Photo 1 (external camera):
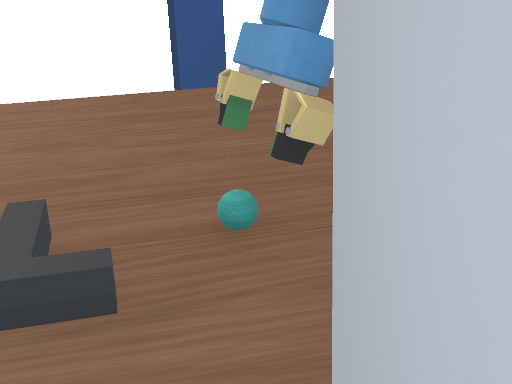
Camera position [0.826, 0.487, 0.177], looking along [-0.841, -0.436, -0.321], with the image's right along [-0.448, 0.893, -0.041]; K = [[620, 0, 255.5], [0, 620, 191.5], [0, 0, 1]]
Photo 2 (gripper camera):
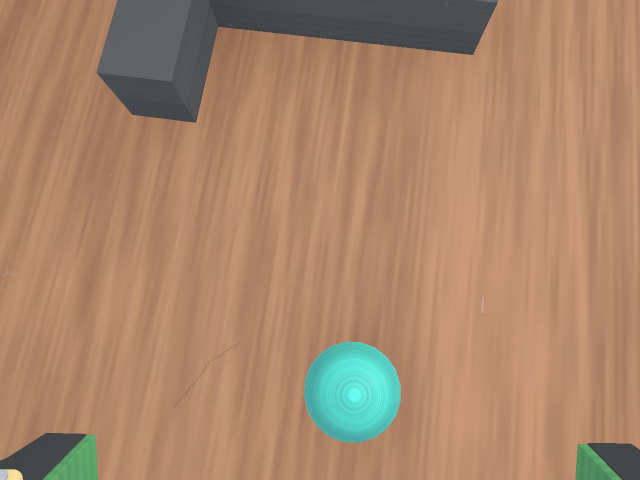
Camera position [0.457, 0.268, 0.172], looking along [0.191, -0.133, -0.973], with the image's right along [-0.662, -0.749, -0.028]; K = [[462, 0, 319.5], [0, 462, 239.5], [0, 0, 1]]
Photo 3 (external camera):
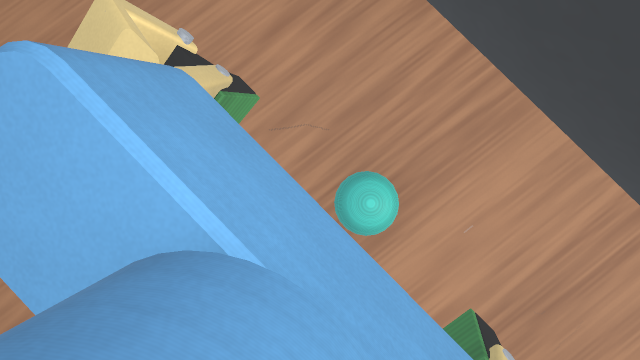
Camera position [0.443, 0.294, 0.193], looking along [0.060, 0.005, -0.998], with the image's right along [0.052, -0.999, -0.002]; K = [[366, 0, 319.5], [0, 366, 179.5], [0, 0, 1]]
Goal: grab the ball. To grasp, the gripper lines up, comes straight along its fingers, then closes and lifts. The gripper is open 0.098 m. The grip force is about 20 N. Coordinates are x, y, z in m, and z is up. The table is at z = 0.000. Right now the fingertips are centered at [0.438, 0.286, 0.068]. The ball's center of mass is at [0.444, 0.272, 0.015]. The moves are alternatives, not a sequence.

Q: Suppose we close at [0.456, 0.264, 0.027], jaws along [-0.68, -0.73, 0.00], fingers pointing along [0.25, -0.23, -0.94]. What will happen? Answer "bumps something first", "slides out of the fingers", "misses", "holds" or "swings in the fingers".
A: slides out of the fingers

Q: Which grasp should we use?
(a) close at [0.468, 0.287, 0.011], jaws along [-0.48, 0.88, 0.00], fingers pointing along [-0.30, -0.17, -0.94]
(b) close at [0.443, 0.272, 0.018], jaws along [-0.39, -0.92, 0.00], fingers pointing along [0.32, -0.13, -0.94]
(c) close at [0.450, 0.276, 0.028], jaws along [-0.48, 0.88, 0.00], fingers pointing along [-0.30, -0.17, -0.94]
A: (b)

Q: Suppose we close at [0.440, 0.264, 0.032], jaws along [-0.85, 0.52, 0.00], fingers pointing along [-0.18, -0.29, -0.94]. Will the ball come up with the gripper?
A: No.

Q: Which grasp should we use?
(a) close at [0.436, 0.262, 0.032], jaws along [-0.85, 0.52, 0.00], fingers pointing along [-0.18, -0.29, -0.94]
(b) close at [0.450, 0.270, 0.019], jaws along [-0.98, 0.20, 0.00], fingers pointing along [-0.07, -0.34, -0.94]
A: (b)

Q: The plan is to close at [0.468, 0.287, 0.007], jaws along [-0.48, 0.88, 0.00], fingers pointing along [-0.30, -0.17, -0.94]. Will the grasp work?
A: No

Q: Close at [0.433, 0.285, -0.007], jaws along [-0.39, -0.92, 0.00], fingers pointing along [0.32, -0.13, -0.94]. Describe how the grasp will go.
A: A finger hits the table on the way in.

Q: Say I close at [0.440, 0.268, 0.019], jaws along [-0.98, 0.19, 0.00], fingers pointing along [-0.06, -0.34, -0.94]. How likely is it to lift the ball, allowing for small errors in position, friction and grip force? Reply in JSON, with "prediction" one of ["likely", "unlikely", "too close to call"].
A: {"prediction": "likely"}

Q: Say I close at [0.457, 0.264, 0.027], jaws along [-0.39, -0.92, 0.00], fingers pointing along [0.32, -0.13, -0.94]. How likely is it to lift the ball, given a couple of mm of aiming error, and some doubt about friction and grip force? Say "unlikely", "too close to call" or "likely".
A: too close to call
